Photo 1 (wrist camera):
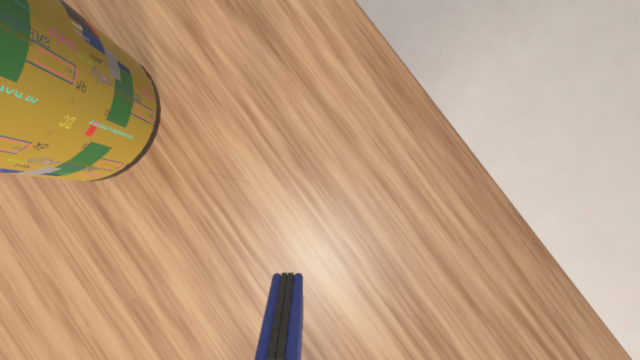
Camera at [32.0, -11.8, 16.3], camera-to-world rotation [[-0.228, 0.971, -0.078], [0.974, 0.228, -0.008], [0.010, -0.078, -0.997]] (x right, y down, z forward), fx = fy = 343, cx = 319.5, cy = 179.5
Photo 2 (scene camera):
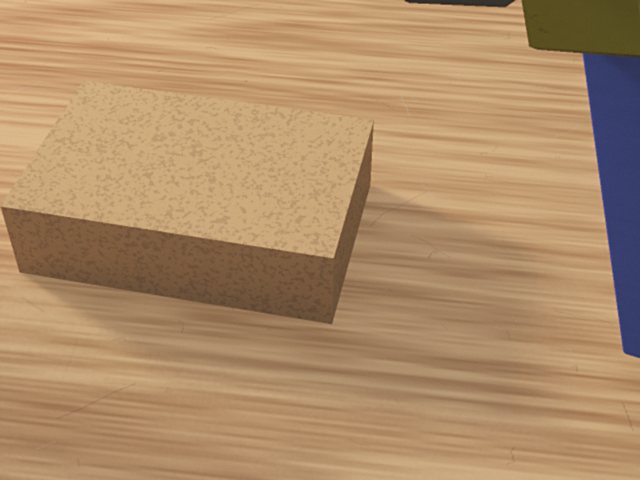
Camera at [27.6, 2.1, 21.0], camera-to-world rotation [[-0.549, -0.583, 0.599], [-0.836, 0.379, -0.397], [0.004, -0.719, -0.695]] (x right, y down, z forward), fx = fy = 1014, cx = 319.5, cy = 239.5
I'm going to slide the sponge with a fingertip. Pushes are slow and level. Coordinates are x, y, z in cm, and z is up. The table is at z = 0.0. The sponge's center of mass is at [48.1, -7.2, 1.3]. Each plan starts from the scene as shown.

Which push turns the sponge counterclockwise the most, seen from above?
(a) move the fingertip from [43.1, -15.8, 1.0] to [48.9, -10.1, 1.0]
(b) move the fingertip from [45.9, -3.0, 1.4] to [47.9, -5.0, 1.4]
(a)

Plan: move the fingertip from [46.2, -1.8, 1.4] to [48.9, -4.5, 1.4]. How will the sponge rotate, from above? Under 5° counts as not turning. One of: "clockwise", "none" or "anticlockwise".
clockwise

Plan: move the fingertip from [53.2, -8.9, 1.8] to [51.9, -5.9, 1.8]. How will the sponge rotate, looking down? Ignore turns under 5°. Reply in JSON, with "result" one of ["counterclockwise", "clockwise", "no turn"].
{"result": "counterclockwise"}

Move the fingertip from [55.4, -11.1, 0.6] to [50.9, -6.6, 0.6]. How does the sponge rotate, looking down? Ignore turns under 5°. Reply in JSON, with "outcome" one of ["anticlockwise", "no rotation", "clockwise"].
{"outcome": "anticlockwise"}

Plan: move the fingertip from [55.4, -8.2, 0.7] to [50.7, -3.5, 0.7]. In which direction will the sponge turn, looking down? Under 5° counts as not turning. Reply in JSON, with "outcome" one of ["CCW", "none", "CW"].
{"outcome": "CCW"}

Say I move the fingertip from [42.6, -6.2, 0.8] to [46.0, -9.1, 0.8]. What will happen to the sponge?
It slides, and turns counterclockwise by about 30° (seen from above).

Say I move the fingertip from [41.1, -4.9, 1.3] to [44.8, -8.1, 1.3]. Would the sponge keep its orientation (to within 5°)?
No.
